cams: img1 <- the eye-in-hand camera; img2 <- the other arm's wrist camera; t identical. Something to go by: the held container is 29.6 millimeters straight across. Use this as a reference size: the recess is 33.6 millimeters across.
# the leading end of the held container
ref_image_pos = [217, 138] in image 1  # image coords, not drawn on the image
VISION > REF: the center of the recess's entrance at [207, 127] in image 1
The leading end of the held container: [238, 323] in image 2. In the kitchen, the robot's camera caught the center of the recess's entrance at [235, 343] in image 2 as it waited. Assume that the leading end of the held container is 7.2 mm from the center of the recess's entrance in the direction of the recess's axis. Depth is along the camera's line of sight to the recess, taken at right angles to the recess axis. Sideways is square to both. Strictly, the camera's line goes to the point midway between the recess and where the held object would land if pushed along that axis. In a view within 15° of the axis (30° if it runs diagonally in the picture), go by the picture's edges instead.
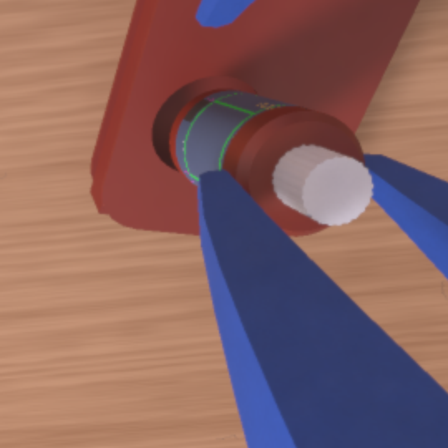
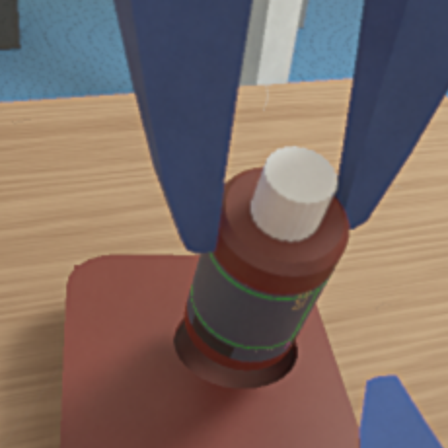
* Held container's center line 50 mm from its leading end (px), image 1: [315, 181]
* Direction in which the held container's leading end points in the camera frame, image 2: [-0.14, 0.51, 0.85]
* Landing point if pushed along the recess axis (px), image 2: [235, 343]
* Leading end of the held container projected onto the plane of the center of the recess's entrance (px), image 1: [208, 126]
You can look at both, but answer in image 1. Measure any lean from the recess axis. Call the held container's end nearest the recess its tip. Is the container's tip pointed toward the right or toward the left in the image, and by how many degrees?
Toward the left, 11.7°
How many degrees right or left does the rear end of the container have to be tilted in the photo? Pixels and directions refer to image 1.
11.7° left.
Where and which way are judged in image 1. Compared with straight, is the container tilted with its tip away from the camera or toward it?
It's tilted with its tip away from the camera.
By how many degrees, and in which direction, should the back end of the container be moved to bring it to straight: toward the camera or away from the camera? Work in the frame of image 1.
13.4°, away from the camera
